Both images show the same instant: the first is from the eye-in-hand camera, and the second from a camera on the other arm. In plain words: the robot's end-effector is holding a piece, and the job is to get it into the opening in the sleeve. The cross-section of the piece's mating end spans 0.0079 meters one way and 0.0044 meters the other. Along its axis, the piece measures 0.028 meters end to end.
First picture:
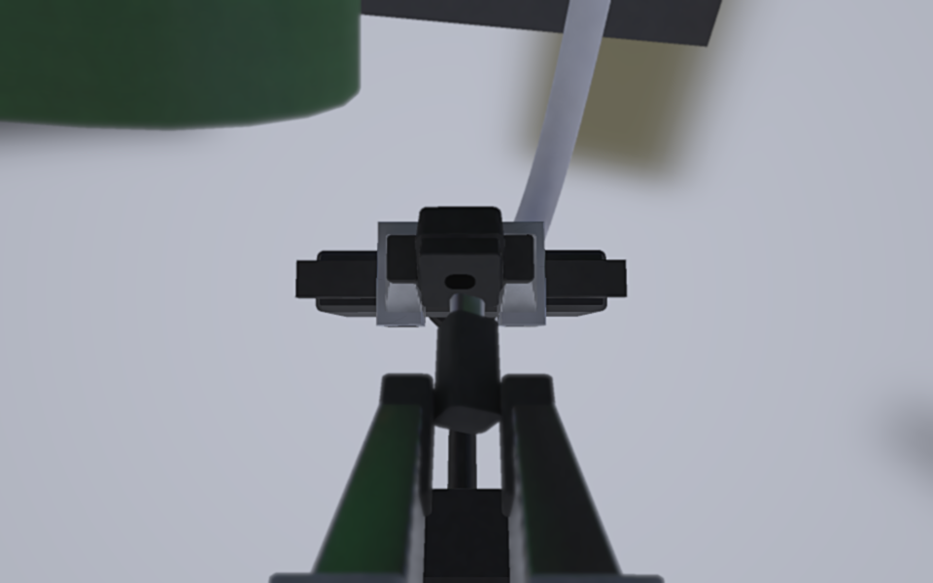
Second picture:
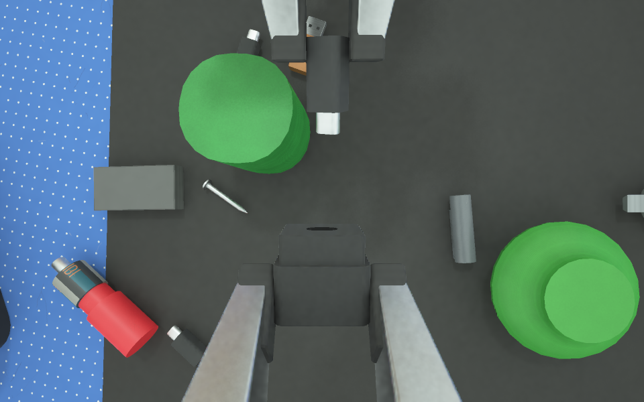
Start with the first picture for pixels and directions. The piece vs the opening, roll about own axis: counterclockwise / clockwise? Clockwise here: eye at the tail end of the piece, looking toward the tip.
Clockwise

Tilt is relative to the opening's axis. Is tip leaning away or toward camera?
toward

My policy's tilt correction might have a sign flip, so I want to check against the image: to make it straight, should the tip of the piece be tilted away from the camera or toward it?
The tip should be tilted away from the camera.

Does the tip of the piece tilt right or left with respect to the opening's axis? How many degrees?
0 degrees

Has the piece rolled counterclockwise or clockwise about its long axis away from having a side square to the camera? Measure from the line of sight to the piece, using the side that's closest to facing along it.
Clockwise

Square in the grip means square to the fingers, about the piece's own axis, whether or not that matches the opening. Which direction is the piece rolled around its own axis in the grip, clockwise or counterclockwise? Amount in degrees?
Clockwise, 26 degrees

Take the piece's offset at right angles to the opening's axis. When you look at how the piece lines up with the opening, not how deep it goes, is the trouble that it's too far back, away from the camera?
No

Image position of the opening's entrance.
(460, 281)

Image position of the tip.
(467, 301)

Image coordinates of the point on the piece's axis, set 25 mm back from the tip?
(467, 404)

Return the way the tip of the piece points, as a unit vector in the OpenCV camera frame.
[0.00, -0.79, 0.61]

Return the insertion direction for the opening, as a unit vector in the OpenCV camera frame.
[0.00, -0.62, 0.79]

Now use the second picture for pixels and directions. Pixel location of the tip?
(328, 133)

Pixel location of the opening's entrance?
(322, 228)

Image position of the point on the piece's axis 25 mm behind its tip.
(327, 49)

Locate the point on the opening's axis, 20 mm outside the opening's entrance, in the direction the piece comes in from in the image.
(322, 158)

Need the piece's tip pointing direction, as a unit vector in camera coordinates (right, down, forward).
[0.01, 0.94, 0.33]

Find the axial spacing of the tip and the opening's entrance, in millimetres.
28.5 mm

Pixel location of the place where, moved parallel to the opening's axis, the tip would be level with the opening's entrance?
(327, 220)

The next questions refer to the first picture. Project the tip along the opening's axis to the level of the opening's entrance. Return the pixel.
(467, 233)

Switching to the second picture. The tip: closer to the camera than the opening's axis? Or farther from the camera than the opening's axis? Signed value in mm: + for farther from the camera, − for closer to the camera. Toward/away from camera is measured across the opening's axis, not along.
16.3
